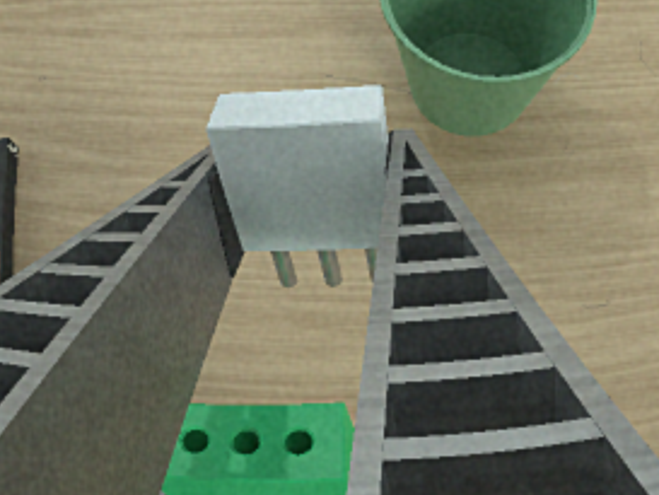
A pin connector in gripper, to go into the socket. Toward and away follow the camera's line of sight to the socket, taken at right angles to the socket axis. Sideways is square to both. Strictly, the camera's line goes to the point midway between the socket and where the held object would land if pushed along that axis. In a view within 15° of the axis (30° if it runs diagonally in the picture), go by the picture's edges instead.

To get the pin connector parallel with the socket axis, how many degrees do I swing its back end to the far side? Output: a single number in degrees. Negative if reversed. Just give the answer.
-2
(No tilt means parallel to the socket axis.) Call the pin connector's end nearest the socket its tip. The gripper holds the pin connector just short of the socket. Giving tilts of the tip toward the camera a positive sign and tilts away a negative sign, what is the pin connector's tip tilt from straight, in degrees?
+2°
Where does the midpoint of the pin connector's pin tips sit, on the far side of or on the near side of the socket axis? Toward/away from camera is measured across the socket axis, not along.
far side
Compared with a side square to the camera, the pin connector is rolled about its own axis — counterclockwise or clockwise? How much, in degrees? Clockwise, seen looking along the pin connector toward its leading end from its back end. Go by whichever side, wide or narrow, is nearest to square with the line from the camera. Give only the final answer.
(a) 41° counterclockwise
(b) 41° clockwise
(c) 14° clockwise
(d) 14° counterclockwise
c
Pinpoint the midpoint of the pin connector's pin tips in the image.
[333, 280]
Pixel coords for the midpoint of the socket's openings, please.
[245, 441]
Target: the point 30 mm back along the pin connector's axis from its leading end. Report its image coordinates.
[303, 148]
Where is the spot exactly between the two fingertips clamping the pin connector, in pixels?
[319, 182]
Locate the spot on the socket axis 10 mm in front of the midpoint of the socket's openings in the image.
[226, 411]
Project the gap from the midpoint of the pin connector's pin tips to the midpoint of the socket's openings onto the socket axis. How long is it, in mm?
0.3 mm
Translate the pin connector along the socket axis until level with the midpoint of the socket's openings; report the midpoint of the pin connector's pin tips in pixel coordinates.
[334, 281]
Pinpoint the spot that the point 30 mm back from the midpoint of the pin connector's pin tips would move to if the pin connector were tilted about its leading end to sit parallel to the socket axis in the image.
[300, 155]
